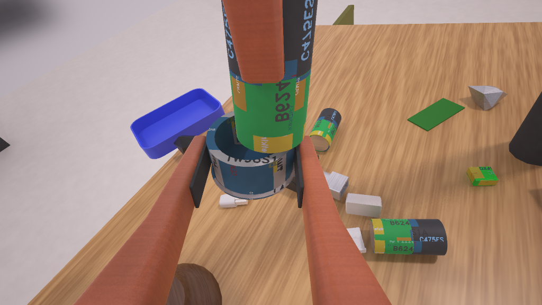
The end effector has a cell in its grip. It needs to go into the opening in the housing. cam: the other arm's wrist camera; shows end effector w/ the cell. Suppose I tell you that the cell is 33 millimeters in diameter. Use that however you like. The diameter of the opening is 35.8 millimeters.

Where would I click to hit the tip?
[270, 132]

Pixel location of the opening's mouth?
[250, 133]

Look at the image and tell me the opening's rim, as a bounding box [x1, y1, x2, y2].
[214, 112, 286, 159]

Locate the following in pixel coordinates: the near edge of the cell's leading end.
[273, 153]

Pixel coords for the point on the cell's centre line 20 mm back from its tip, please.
[270, 94]

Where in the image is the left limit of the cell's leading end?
[236, 133]

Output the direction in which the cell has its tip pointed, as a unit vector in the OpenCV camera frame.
[0.00, 0.76, 0.65]

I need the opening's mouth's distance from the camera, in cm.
12.7 cm

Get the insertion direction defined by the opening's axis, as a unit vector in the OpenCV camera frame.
[0.01, 0.70, 0.72]

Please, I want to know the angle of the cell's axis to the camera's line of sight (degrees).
55°

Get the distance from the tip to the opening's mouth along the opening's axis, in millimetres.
2 mm

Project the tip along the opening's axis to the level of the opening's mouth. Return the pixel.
[270, 134]

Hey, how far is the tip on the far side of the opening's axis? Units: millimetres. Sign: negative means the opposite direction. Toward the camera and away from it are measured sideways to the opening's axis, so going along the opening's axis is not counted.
-2

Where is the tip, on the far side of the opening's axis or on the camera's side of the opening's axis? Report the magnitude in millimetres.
Camera's side, 2 mm

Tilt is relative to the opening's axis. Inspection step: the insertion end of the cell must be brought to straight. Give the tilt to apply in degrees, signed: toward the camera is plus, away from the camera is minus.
-5°

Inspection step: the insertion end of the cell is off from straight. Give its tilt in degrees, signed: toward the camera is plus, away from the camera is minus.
5°
